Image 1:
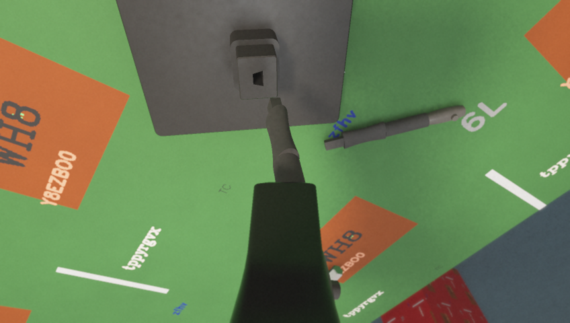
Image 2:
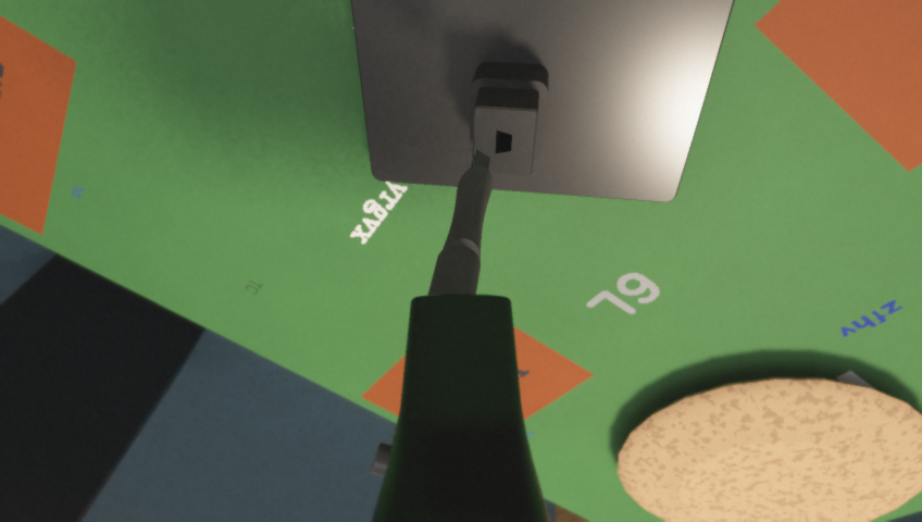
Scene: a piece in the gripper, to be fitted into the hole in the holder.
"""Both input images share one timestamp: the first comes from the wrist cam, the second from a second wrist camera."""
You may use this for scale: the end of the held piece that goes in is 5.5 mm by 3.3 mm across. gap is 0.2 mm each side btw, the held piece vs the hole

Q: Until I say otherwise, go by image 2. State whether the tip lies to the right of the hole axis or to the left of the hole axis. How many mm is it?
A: 4.2 mm left
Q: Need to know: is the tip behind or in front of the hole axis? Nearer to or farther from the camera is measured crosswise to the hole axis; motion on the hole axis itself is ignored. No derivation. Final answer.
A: in front
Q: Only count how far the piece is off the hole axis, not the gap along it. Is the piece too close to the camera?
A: Yes.
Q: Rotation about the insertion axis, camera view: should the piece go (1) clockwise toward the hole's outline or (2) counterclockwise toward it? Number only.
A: 2
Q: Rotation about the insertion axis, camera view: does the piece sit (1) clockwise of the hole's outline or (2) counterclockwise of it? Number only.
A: 1
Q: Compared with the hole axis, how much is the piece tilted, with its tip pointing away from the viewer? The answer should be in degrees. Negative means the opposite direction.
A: -1
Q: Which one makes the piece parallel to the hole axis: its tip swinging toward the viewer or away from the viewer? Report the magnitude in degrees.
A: 1° away
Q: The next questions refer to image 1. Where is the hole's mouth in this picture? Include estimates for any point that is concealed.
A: (258, 78)
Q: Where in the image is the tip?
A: (273, 103)
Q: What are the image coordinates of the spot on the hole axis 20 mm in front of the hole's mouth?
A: (262, 107)
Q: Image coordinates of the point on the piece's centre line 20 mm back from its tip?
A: (280, 138)
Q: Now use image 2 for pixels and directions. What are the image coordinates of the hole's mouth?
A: (503, 142)
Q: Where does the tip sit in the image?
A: (480, 162)
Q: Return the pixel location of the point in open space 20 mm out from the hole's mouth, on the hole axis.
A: (495, 190)
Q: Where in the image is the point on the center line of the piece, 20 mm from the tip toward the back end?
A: (467, 219)
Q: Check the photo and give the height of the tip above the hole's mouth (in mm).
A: 13.7
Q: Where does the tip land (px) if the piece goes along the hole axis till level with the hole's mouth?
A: (486, 131)
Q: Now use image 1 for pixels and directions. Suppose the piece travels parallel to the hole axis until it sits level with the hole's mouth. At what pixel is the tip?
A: (269, 84)
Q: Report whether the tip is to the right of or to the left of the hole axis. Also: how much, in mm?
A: 3.5 mm right
